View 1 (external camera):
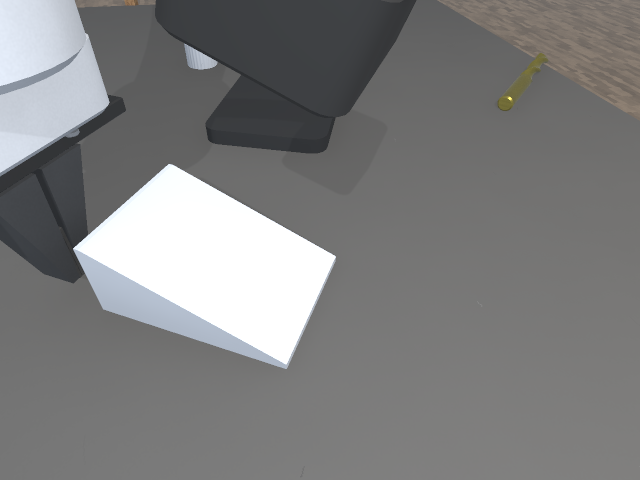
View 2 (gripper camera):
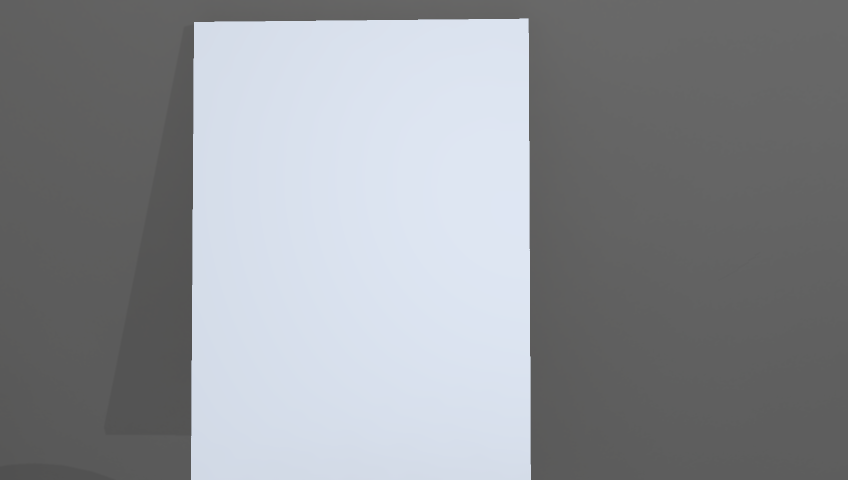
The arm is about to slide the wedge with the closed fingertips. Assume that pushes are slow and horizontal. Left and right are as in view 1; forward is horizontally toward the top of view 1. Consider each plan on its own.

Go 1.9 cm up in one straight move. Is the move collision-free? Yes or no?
Yes

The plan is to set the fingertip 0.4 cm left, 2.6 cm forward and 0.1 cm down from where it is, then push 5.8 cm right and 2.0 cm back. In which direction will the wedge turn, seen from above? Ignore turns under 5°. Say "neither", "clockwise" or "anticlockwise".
neither

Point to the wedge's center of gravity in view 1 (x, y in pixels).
(199, 258)

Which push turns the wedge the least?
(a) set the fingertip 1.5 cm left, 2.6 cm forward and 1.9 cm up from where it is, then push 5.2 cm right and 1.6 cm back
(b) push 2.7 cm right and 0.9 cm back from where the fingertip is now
(a)

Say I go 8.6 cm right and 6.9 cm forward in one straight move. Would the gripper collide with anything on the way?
Yes.
